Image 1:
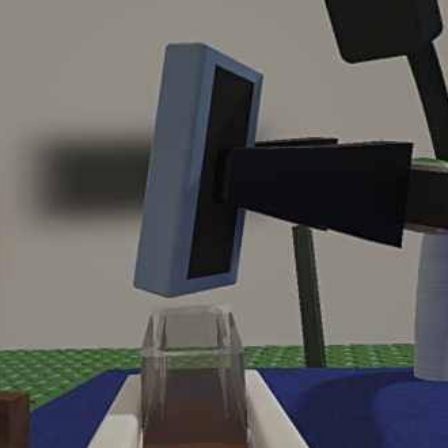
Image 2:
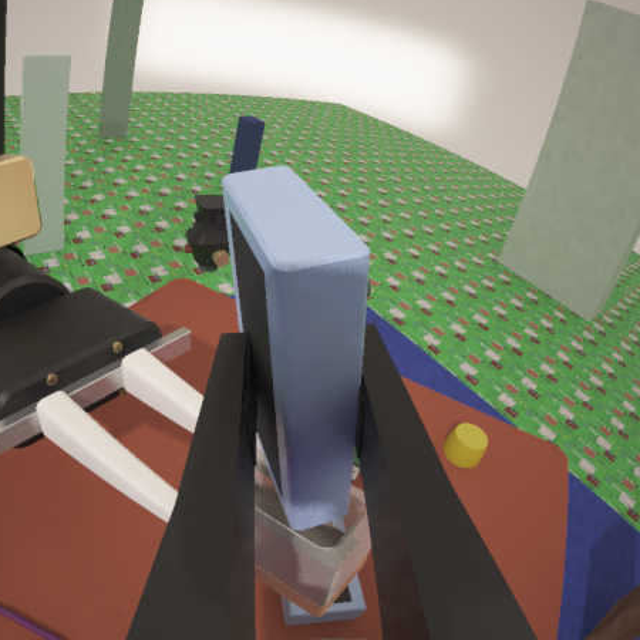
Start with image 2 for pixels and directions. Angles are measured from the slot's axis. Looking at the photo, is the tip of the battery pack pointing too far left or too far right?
It's pointing too far right.

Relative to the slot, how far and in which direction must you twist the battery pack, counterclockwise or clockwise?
Twist it 35.1° counterclockwise.

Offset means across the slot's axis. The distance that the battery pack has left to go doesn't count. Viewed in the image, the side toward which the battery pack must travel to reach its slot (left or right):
Left

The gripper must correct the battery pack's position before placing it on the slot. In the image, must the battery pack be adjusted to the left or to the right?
To the left

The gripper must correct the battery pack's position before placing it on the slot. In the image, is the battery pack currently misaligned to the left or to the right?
To the right

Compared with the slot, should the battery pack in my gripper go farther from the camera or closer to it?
It should go farther from the camera.

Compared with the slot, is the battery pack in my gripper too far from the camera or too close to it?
It's too close to the camera.

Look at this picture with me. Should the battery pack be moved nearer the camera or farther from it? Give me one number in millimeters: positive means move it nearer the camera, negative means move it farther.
-0.9 mm

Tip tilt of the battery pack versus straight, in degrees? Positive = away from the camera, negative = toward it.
+7.7°

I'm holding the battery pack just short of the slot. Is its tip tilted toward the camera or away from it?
Away from the camera.

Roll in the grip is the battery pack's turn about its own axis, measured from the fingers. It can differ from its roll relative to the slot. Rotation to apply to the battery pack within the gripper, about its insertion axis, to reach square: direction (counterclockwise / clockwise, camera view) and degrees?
clockwise, 15.7°

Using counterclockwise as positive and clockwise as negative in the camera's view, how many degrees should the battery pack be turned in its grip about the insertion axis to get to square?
-15.7°
